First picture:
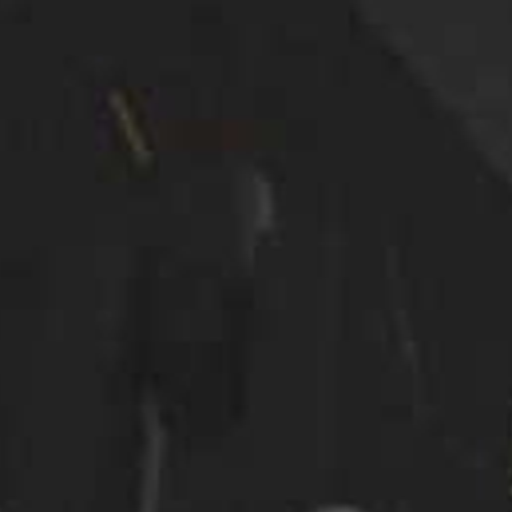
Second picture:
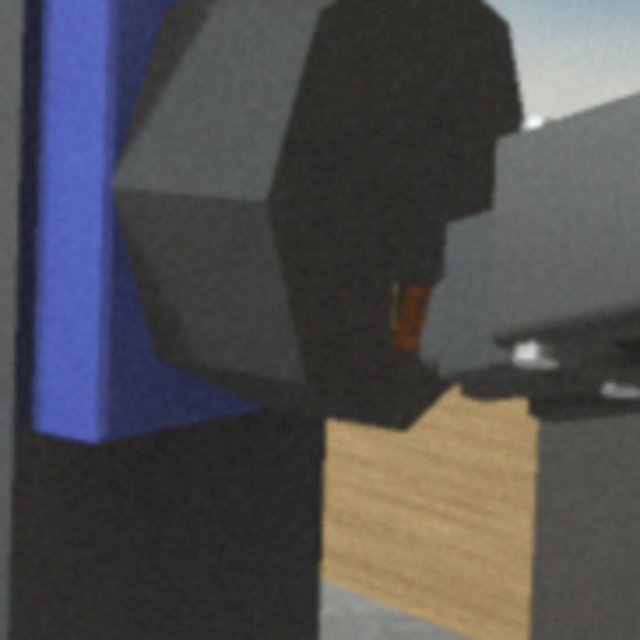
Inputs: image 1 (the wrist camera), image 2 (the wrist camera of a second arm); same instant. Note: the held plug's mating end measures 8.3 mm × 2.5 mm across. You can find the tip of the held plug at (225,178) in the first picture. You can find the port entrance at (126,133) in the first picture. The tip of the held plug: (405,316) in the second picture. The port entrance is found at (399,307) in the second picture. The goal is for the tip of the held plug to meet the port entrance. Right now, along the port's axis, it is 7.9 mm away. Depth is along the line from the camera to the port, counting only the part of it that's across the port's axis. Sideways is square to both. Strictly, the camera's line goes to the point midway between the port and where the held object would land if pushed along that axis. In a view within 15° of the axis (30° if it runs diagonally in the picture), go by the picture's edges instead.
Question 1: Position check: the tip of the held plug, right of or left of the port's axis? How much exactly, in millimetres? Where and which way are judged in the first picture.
right, 7.9 mm
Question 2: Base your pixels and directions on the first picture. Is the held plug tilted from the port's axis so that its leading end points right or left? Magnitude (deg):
left, 8°
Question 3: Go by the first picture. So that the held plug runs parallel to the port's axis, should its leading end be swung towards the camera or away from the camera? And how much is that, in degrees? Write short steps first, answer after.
Leading end at (225,178)
20 mm back along its center line: (200,343)
If it were straight, that would be at (140,356)
The difference has a component of 33.7 px towards the camera
At about 11.44 px/mm, that's 33.7 / 11.44 = 2.9 mm
Its tail end leans asin(2.9 / 20) = 8° that way, so its leading end points away from the camera
=> towards, 8°
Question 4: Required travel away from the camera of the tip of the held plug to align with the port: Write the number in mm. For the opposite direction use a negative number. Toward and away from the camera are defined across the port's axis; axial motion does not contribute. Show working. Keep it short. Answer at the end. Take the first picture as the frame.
The first picture: leading end at (225,178), port at (126,133)
The second picture: leading end at (405,316), port at (399,307)
Let g be the gap along the axis, d the offset away from the first picture's camera, and s the offset to the right in the first picture
s ≈ 7.9 mm
In the first picture it looks -0.7 mm out along the axis: 0.63 g + 0.78 d - 0.03 s = -0.7
In the second picture it looks 1.2 mm across the axis (down is positive): -0.82 d - 0.57 s = 1.2
Solving: g = 7.9 mm, d = -7.0 mm
=> +7.0
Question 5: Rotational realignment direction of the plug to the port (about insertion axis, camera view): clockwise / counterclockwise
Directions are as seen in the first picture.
counterclockwise
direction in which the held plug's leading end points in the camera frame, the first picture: [0.00, -0.57, 0.82]
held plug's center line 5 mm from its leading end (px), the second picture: (433,322)
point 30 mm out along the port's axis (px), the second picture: (598,332)
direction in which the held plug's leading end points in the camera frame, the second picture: [-0.63, -0.08, 0.77]
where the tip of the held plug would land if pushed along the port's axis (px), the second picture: (355,310)
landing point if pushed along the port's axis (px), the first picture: (254,118)
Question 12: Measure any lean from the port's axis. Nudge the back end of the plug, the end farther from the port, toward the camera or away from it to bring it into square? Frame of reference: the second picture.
Away from it
